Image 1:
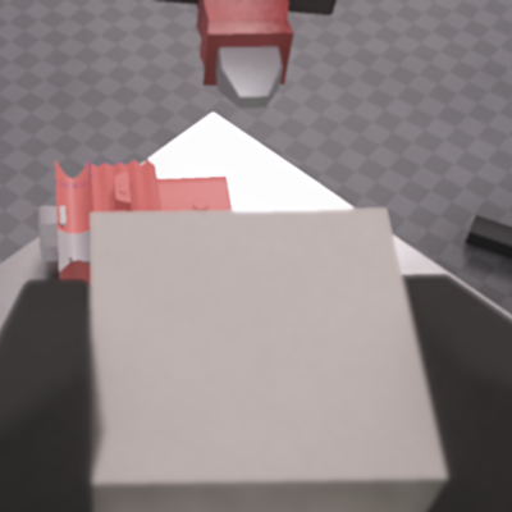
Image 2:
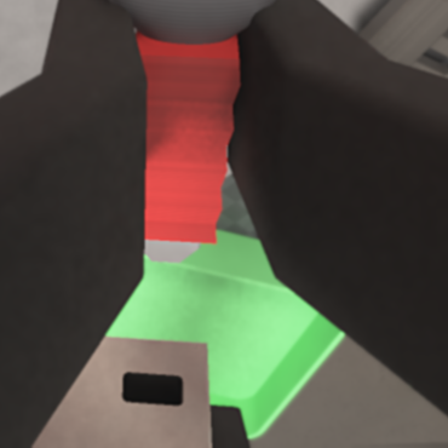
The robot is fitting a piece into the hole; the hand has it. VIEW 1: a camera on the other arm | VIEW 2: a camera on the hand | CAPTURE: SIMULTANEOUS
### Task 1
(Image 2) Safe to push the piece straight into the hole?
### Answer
Yes. It's lined up and straight, so slide it straight in.

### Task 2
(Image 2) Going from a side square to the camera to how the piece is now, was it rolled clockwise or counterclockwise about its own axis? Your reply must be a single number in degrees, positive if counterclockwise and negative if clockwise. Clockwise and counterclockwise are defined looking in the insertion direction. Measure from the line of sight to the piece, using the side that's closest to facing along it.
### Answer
+4

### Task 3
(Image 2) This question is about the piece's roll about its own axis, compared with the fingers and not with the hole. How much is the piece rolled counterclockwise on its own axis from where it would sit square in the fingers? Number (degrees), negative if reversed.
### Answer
-6
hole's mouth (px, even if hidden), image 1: [279, 291]
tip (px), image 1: [253, 102]
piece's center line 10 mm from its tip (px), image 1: [245, 48]
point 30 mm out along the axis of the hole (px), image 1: [253, 99]
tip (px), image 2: [165, 256]
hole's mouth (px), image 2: [152, 388]
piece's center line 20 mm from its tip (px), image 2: [176, 140]
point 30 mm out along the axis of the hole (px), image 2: [165, 257]
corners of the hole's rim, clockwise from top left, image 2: [122, 371], [183, 375], [183, 406], [121, 402]
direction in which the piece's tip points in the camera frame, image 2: [0.02, 0.76, 0.65]
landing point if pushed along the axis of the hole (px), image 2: [152, 386]
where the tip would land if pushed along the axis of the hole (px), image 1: [279, 292]
